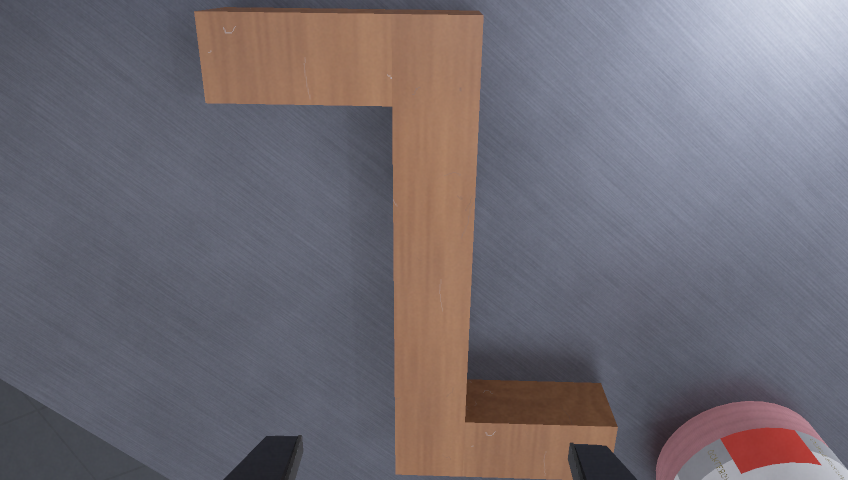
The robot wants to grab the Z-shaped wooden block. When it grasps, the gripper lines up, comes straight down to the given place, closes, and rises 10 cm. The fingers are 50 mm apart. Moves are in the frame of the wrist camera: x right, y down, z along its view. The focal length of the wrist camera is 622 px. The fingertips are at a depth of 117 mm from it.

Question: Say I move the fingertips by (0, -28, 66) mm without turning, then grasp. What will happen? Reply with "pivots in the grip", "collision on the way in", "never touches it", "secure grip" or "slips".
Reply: never touches it

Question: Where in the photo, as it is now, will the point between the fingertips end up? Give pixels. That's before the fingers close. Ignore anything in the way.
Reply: (429, 277)
